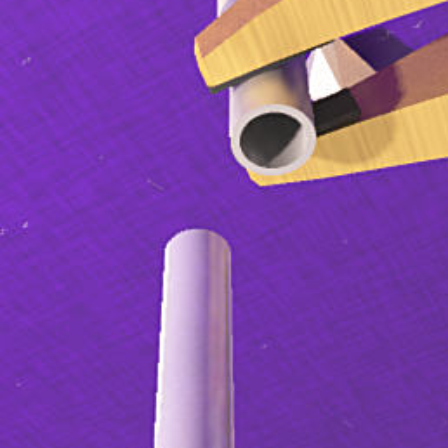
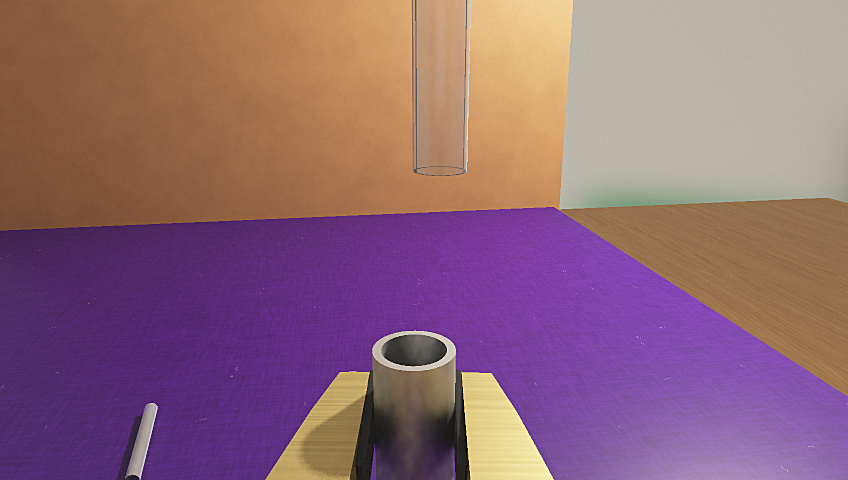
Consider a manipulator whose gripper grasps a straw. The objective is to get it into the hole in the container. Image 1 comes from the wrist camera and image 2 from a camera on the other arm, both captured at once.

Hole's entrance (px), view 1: (273, 140)
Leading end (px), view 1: (198, 254)
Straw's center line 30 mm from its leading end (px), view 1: (194, 416)
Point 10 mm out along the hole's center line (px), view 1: (275, 177)
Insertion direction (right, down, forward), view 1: [0.01, -0.67, 0.74]
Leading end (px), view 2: (439, 170)
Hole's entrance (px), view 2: (414, 349)
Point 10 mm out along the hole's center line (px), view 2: (413, 294)
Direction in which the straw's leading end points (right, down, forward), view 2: [0.00, 0.95, 0.30]
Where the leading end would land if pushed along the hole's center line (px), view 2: (438, 320)
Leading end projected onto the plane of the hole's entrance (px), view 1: (200, 142)
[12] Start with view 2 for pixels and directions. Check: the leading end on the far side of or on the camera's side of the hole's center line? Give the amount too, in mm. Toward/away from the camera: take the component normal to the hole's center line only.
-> Far side, 11.1 mm
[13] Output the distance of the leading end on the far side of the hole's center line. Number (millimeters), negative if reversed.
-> 11.1
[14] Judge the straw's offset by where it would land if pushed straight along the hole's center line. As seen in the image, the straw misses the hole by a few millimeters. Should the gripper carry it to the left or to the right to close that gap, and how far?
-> To the left, 4.3 mm
